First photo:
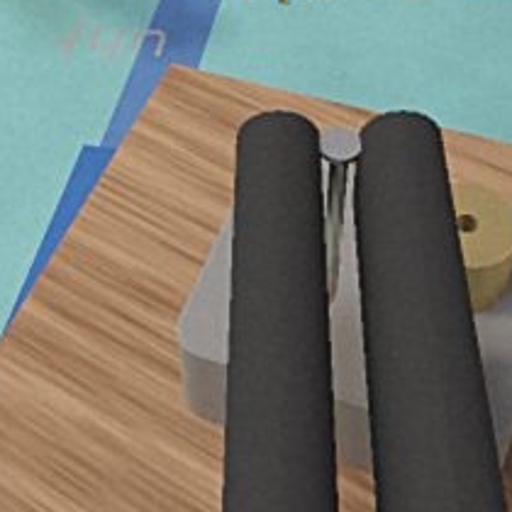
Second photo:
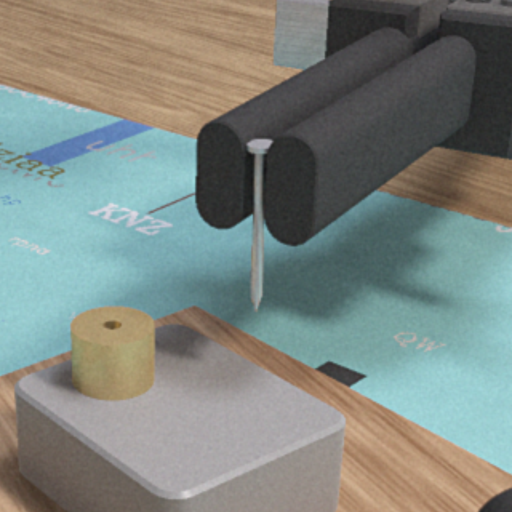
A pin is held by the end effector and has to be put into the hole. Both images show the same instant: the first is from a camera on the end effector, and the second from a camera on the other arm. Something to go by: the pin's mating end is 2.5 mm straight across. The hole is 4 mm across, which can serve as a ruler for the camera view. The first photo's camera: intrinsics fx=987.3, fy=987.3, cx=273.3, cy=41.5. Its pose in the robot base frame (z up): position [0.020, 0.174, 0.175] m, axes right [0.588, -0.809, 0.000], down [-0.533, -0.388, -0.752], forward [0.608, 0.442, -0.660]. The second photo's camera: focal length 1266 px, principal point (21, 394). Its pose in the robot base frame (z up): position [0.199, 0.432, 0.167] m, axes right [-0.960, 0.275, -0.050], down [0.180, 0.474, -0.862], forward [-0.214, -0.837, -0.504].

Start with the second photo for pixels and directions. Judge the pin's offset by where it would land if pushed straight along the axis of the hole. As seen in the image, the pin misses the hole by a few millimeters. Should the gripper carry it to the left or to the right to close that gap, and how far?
To the left, 29.5 mm
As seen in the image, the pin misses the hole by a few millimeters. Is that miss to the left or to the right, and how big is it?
To the right, 29.5 mm
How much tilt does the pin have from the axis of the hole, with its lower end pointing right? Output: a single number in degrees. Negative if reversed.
1
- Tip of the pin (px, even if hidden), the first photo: (327, 307)
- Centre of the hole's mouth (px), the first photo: (466, 223)
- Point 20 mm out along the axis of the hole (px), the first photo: (483, 140)
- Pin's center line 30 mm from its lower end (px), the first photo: (337, 174)
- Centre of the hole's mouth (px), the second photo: (112, 324)
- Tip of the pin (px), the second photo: (255, 310)
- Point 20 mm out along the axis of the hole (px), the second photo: (110, 236)
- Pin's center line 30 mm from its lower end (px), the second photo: (260, 172)
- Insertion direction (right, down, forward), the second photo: [0.05, 0.86, 0.50]
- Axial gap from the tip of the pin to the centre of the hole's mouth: 2.2 mm
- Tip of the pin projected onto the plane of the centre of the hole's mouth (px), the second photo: (255, 320)
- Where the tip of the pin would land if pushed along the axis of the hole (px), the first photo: (326, 316)
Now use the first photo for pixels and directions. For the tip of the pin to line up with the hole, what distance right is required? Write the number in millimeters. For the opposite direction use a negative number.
19.6
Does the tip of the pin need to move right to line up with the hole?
Yes
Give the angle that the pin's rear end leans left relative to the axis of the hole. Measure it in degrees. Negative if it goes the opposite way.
-1
